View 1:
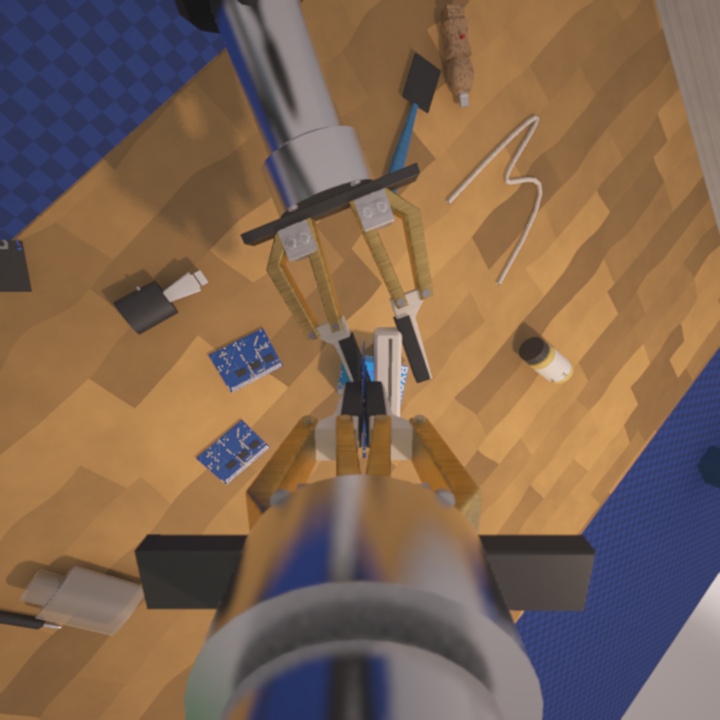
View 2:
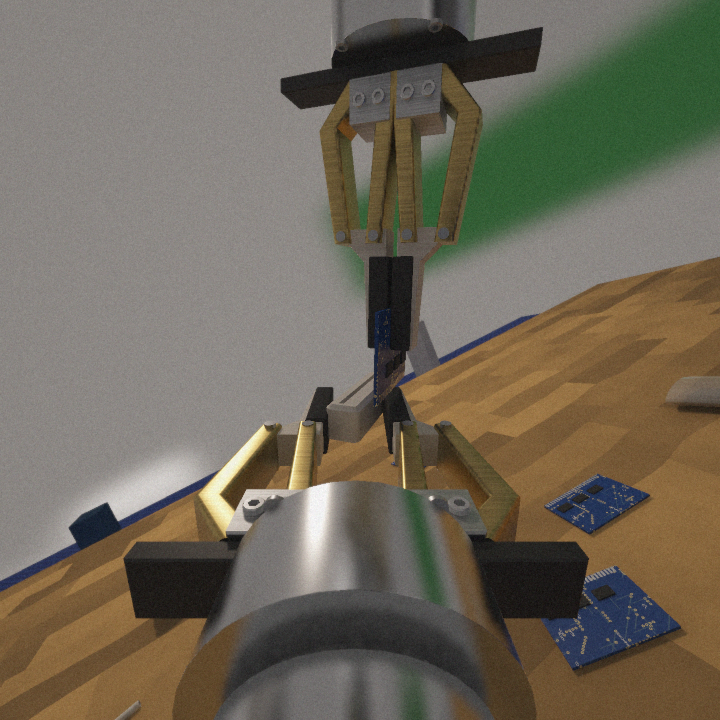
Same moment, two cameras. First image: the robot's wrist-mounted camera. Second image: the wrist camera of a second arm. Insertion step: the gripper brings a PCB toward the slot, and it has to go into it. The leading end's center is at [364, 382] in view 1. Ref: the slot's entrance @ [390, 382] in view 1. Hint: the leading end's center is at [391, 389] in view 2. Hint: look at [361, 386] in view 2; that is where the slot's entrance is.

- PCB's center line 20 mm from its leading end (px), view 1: [363, 394]
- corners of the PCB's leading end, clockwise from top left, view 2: [401, 376], [404, 376], [377, 407], [373, 406]
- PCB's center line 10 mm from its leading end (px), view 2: [391, 370]
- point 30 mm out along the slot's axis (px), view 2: [362, 327]
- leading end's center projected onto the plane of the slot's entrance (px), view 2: [391, 389]
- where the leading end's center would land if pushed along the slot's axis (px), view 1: [364, 382]

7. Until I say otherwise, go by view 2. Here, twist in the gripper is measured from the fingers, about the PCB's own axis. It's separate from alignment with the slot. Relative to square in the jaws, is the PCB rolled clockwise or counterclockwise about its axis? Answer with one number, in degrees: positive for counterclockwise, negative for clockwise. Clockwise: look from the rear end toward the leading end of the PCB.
0

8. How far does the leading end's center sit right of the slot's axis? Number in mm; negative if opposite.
+14.9

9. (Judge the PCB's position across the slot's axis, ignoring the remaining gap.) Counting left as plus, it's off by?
-14.9 mm

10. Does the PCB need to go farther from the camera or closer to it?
Farther from the camera, by 4.4 mm.

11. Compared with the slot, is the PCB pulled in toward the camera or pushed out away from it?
Pulled in
